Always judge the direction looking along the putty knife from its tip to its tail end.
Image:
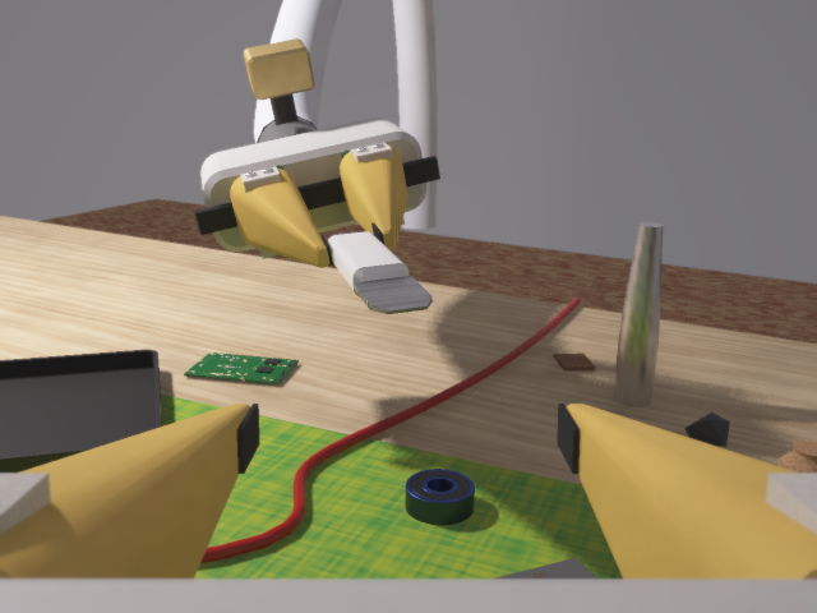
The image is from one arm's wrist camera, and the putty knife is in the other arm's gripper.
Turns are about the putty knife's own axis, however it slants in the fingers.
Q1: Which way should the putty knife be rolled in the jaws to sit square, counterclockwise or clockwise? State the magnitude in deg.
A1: Counterclockwise, 8°
